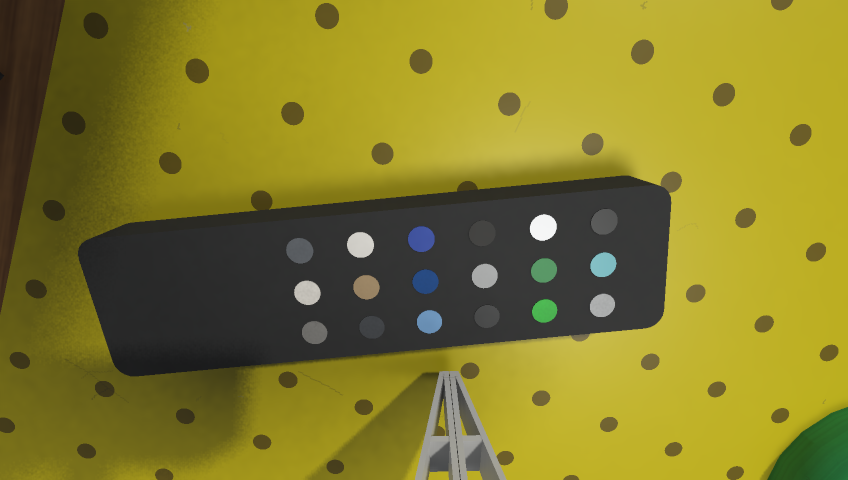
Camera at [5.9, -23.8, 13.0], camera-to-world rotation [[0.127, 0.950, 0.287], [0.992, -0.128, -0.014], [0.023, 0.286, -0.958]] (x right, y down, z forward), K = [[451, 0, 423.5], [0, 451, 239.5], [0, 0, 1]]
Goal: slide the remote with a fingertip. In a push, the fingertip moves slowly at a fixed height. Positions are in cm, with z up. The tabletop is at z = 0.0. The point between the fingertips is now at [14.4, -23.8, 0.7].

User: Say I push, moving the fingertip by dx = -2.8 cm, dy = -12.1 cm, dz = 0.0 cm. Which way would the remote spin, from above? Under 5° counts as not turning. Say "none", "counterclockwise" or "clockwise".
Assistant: none
